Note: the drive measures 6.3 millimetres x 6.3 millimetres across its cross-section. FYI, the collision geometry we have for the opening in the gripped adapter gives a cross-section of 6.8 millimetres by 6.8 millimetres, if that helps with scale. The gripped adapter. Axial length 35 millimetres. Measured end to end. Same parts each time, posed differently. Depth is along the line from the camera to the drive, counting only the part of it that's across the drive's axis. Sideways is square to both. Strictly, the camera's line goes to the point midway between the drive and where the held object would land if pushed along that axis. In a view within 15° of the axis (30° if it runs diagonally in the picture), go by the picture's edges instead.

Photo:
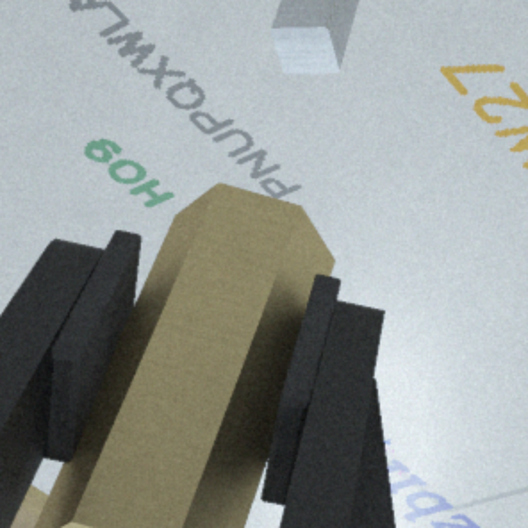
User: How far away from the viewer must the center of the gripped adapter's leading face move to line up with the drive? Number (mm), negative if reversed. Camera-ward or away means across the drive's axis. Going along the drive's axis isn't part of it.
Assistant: -1.1

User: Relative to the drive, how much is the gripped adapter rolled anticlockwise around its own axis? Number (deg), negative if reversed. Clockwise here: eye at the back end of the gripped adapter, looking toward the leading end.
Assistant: -20

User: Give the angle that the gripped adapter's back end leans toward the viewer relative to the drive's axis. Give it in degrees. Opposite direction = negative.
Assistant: -4

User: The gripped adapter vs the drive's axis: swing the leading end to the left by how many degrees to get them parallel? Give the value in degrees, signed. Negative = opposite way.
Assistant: 4

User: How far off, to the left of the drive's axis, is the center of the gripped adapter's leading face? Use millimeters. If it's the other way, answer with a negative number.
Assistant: -0.8

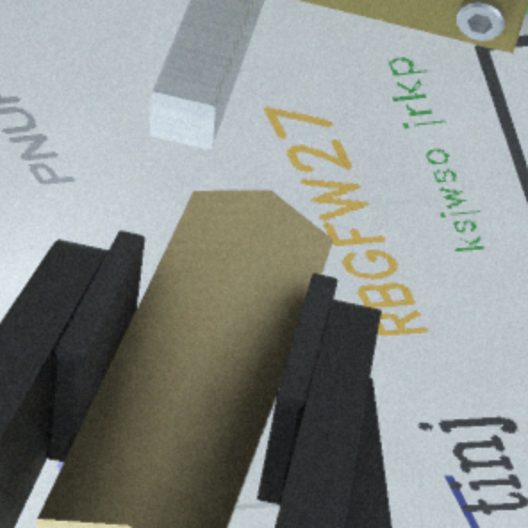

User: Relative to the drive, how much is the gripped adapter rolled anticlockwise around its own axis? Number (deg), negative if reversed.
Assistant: 25

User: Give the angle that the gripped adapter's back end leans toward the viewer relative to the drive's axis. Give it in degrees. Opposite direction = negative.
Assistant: -3

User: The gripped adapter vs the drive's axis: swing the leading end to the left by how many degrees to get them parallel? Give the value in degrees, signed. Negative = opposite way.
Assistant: 5

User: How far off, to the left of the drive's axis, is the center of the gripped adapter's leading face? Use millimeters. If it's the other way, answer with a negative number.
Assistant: -10.4

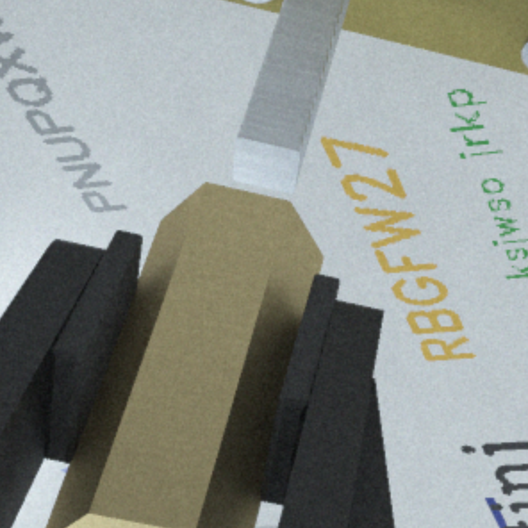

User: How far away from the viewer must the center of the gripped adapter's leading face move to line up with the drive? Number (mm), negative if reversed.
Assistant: 0.0

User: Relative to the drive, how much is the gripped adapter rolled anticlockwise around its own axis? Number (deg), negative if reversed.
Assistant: 0

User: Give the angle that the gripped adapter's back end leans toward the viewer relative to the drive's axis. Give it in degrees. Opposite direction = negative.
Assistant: 0

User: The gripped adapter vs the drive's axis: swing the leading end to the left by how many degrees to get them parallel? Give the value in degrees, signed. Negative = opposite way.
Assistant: 0

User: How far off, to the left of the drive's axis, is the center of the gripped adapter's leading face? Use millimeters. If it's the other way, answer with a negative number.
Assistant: 0.0

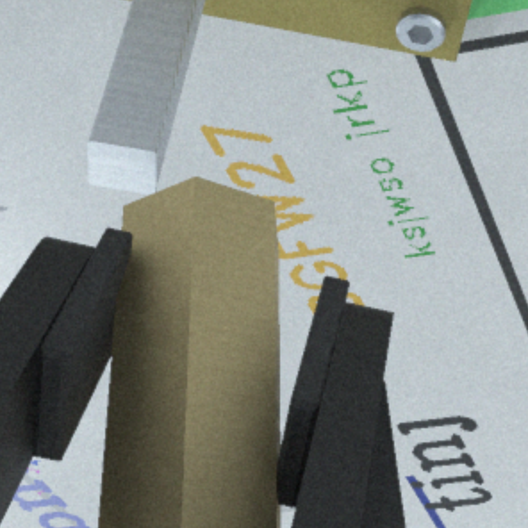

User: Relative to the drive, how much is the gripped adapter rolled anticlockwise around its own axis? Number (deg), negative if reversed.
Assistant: -22

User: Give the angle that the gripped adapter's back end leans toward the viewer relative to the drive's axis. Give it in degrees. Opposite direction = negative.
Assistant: 0

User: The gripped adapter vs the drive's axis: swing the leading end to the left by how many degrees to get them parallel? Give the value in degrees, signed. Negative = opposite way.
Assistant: -8

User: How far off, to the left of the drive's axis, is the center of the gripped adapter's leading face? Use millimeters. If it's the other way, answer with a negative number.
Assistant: -8.6

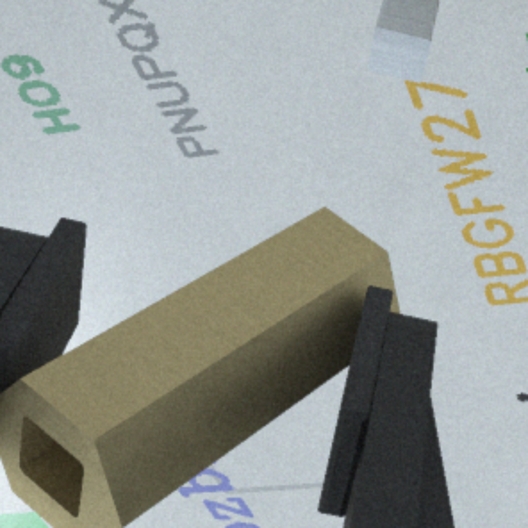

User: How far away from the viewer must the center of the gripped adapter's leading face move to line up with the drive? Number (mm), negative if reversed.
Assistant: -1.8

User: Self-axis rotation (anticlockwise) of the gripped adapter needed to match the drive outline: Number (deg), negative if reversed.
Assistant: 0

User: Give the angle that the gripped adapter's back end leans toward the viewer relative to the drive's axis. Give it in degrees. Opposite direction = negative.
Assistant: 8

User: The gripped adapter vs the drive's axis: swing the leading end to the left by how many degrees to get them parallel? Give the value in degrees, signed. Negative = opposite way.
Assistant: 32

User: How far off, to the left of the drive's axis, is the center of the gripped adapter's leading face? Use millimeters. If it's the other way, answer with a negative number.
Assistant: 0.1

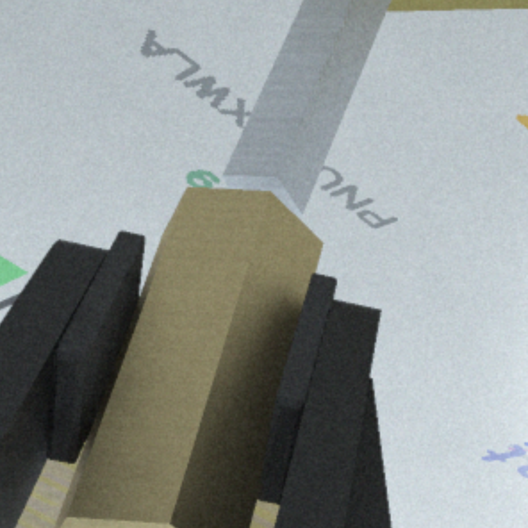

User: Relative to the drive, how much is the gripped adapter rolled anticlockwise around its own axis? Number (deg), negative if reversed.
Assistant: -13

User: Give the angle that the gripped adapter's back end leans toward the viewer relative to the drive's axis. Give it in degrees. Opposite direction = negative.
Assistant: 11

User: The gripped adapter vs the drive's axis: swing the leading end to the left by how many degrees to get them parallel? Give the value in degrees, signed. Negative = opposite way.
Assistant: -5

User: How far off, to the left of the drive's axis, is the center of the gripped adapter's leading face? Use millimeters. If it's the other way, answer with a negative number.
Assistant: 0.1

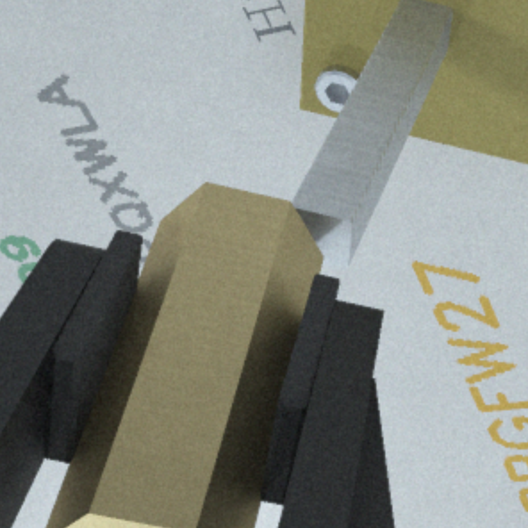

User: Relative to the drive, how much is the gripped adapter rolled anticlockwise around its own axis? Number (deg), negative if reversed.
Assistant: -6

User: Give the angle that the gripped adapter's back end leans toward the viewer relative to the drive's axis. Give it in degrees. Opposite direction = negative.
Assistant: -6

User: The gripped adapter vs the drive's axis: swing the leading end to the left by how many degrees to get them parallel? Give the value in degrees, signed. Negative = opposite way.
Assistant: -9

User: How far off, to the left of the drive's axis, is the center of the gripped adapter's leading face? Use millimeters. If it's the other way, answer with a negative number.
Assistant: 6.3
